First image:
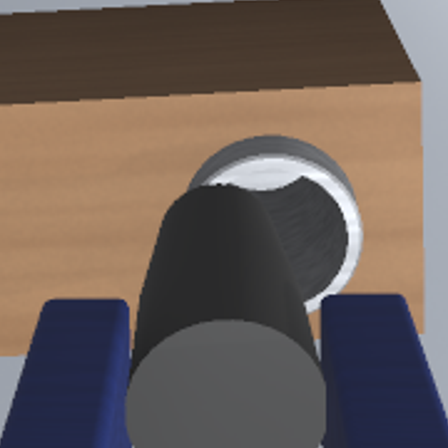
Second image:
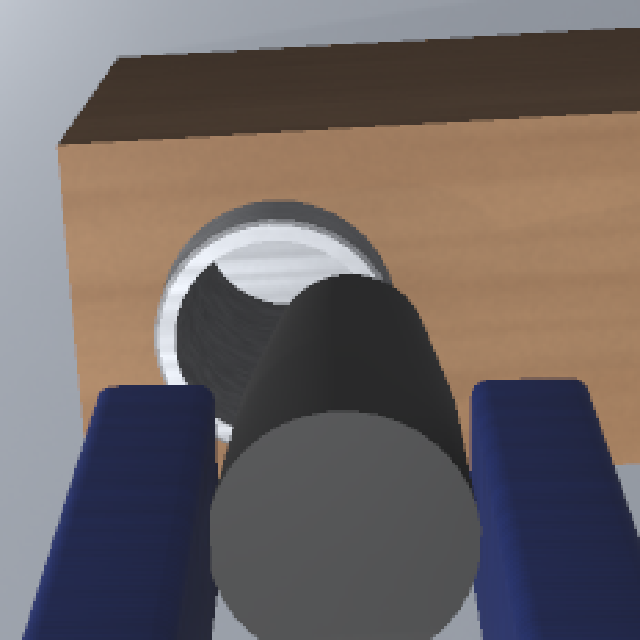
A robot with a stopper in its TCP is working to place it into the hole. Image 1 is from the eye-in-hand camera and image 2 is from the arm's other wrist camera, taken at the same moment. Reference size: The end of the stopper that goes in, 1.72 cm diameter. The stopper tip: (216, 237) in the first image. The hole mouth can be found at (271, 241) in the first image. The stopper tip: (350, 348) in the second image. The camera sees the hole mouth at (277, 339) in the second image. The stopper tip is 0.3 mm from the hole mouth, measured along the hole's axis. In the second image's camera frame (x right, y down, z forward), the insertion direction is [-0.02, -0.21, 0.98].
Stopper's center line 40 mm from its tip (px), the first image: (227, 411)
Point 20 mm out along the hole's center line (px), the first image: (279, 317)
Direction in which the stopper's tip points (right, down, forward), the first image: [-0.03, -0.31, 0.95]
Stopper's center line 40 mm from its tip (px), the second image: (344, 541)
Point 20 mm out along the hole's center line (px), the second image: (269, 421)
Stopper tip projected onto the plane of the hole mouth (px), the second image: (350, 346)
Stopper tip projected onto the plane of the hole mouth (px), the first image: (216, 235)
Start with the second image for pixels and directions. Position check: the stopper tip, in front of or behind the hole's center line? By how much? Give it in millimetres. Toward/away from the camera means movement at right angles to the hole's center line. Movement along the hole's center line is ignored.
Behind, 0.5 mm
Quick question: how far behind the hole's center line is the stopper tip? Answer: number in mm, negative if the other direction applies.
+0.5
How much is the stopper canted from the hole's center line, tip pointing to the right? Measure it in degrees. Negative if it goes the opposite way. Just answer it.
+1
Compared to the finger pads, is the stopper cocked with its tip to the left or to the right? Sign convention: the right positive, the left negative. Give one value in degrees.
+1
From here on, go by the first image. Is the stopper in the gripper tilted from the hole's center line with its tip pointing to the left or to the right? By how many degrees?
Left, 1°
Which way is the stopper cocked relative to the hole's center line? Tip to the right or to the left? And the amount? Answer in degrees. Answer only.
Left, 1°
